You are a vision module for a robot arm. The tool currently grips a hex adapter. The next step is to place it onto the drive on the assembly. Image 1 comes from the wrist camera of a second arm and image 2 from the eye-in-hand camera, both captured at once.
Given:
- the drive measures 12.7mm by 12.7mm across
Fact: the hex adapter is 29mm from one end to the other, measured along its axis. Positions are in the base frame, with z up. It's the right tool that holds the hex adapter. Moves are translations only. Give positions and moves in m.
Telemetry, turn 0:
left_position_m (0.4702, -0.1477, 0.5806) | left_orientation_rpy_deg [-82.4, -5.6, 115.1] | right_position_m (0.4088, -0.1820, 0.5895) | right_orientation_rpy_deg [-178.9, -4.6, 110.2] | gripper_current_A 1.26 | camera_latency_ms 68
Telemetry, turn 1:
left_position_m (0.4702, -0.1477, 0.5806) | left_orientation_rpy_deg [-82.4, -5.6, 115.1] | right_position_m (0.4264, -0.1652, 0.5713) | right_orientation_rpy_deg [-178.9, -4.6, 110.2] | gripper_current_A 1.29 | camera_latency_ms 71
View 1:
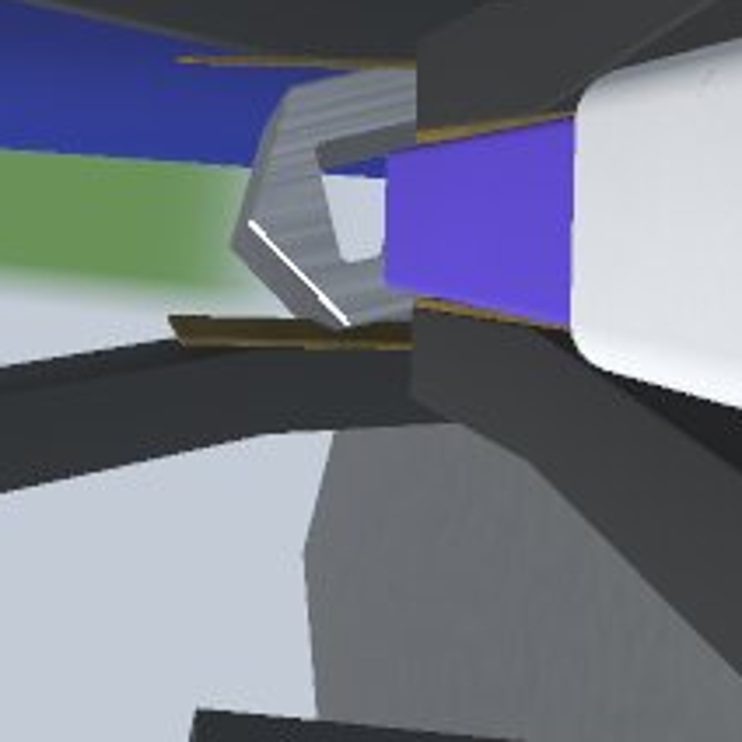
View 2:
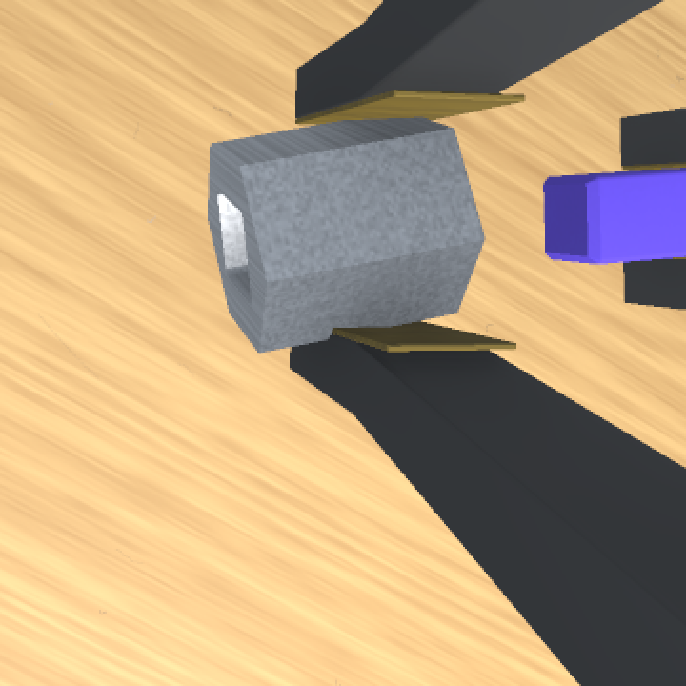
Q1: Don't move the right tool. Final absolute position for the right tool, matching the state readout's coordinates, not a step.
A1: (0.4264, -0.1652, 0.5713)
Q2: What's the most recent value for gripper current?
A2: 1.29 A
